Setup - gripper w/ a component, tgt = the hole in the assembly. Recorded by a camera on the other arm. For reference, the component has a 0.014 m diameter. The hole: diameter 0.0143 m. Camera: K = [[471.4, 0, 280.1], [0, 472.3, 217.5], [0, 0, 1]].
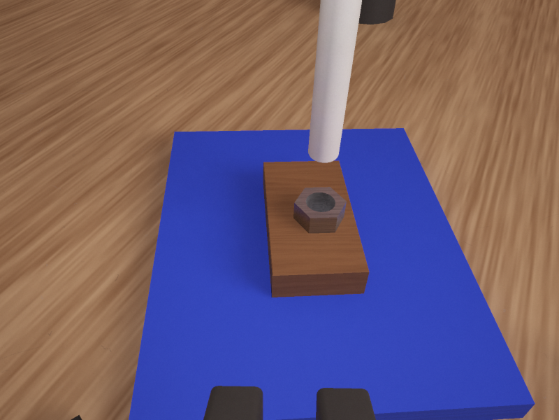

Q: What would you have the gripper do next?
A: Tilt the component's rear end 8 degrees further from the camera, pivoting on its tip. Move the component 1.3 mm to the right and 5.8 mm nearer to the camera. Then guide it straight in.

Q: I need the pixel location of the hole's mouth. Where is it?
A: (320, 201)

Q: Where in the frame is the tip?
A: (323, 151)

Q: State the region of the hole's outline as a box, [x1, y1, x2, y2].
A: [305, 192, 335, 211]

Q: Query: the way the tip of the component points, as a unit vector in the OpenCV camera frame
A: [-0.01, 0.62, 0.78]

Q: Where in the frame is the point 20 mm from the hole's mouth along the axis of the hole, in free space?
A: (324, 168)

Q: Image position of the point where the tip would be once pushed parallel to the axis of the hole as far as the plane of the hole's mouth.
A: (318, 193)
